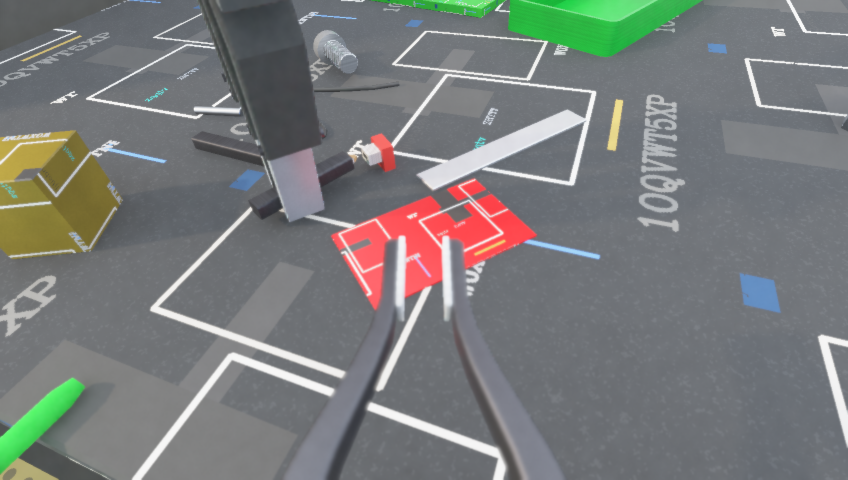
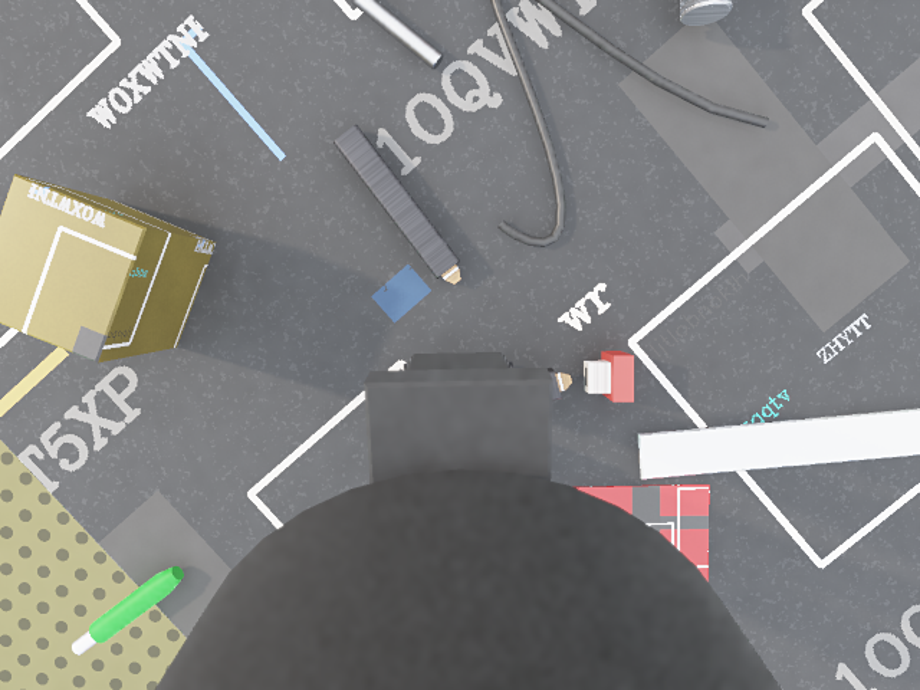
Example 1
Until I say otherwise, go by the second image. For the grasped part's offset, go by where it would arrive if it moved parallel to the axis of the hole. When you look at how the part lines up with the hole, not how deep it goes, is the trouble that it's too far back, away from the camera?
No
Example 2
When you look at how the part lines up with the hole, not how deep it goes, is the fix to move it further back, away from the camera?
Yes
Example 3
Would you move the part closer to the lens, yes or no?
No
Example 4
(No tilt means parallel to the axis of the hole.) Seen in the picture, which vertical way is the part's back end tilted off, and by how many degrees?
Down, 14°
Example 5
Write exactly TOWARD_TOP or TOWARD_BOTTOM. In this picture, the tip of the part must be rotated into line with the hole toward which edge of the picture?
TOWARD_BOTTOM
